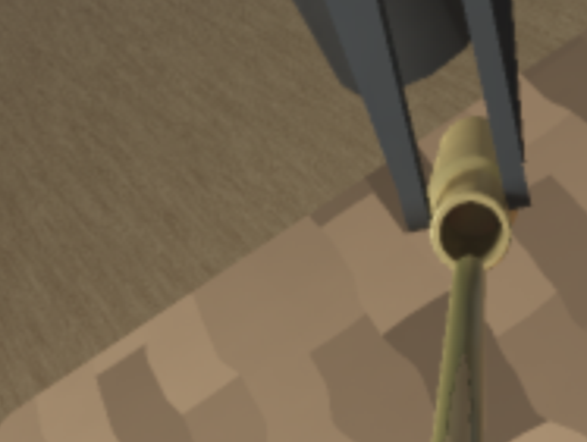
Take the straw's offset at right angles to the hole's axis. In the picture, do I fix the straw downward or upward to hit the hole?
Fix it upward in the picture.

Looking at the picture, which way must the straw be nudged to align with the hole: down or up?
Up

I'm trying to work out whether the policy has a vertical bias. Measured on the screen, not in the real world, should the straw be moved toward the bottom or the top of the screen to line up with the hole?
Top
